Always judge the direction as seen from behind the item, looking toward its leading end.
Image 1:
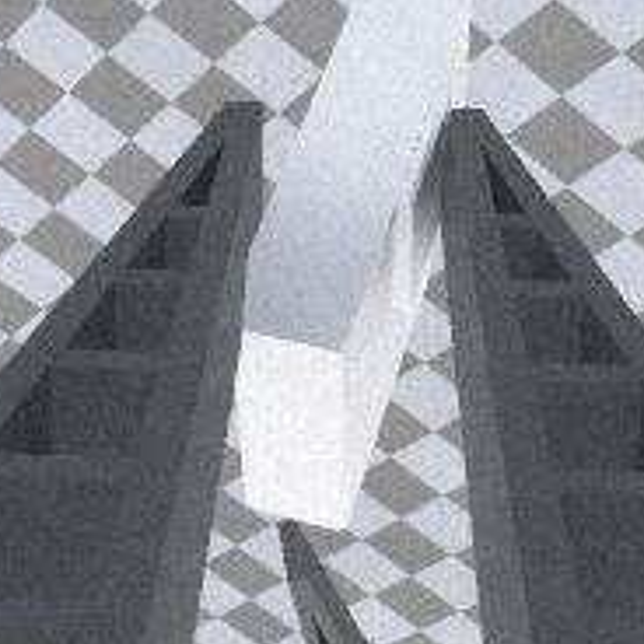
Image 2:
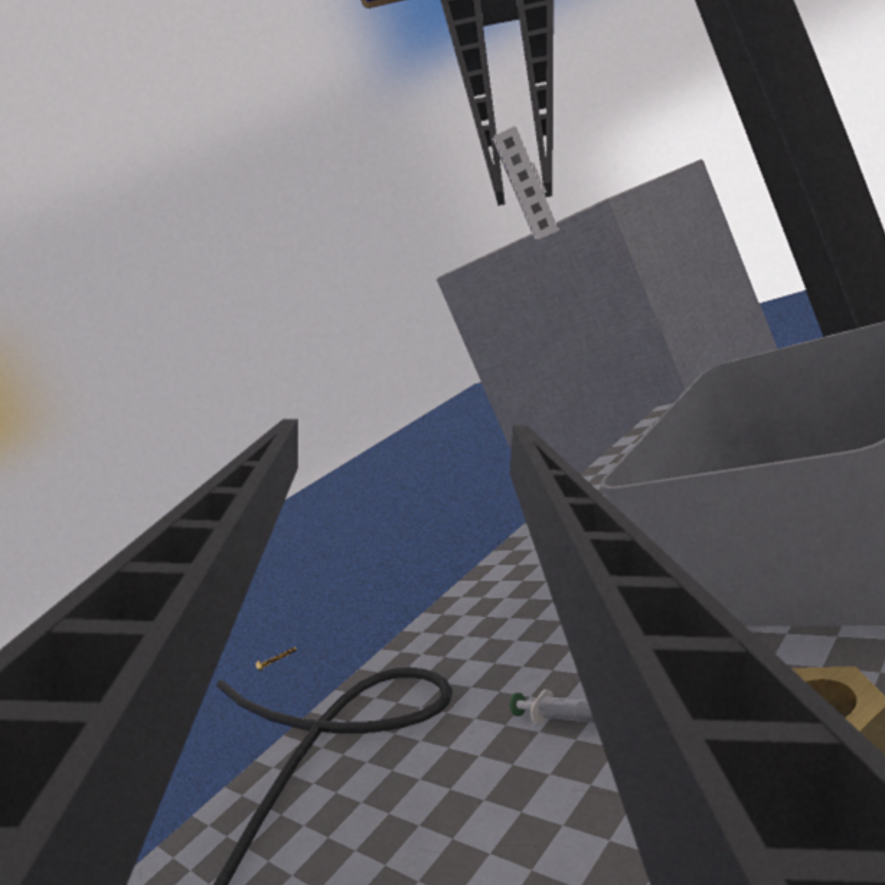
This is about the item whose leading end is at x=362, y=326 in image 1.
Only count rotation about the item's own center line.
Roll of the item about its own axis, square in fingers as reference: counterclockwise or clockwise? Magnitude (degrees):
clockwise, 15 deg
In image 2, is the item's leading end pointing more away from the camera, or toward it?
toward
